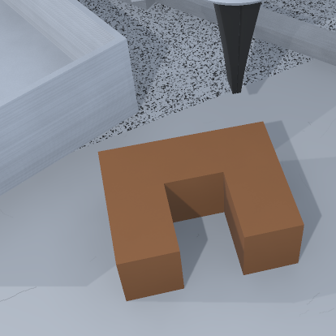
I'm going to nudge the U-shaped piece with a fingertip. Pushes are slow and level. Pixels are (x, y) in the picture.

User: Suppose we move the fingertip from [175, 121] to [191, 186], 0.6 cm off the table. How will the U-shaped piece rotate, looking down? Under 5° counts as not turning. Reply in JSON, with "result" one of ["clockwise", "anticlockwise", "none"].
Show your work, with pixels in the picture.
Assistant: In the picture, it goes mostly down.
The center of mass is at [196, 201]. Projected to the push's height, it's at [197, 214].
The push's line passes through the center of mass.
Pushing down, through the center of mass, slides it with almost no turn.
Answer: {"result": "none"}
